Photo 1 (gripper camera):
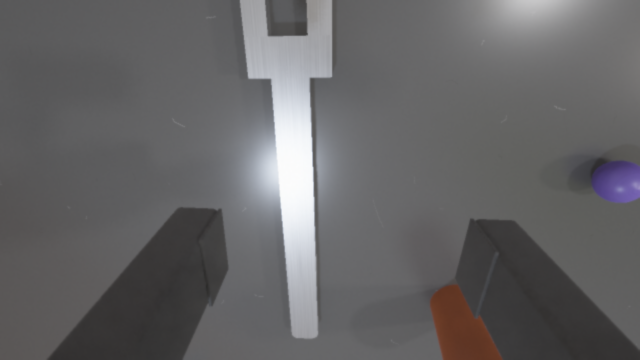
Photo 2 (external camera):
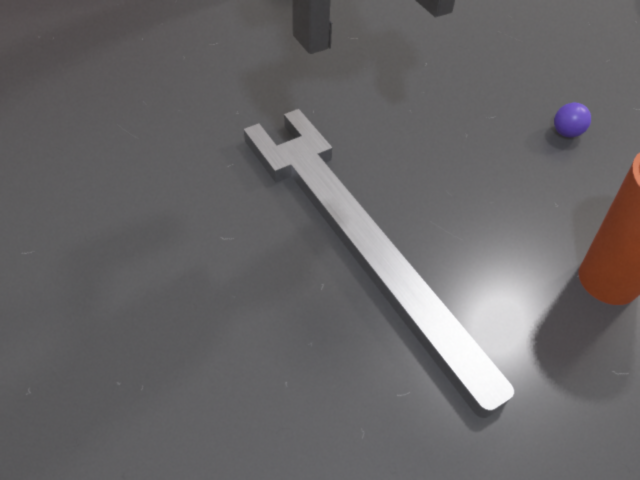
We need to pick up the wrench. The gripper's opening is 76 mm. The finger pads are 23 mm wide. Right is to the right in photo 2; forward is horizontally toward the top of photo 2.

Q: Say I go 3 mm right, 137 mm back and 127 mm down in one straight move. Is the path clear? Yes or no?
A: Yes
